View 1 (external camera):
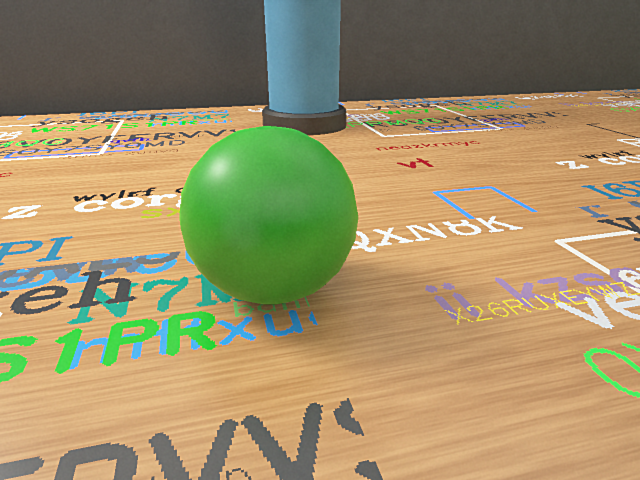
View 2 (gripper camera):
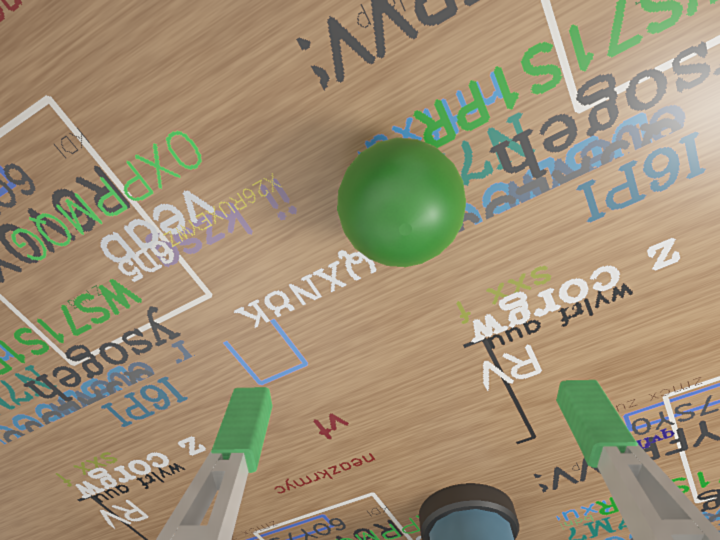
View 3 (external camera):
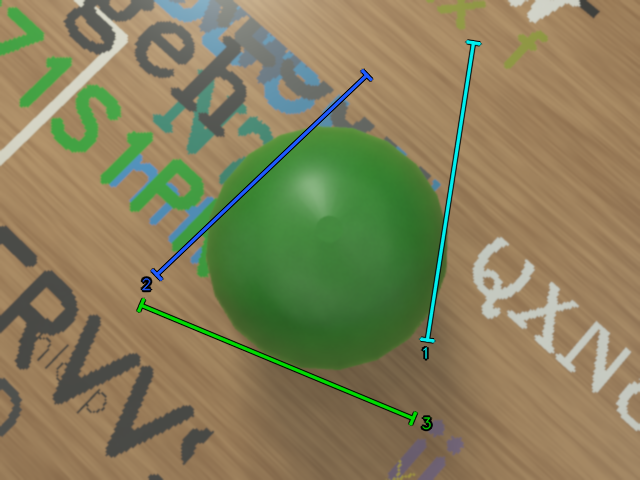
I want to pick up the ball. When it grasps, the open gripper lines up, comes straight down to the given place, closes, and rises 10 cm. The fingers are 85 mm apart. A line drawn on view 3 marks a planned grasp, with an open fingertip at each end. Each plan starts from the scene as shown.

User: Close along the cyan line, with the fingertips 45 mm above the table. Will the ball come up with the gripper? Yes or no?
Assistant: No

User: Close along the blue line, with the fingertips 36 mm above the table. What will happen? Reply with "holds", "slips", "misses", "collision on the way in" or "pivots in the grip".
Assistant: slips
